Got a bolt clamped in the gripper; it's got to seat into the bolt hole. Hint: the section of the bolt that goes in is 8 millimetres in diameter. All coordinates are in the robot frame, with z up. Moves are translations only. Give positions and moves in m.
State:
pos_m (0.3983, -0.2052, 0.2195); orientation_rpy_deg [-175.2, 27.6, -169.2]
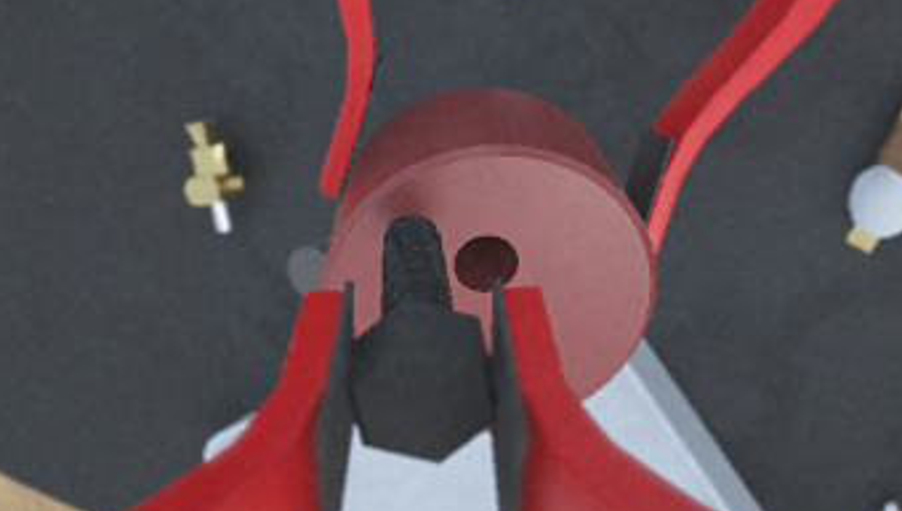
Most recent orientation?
[-175.2, 27.6, -169.2]
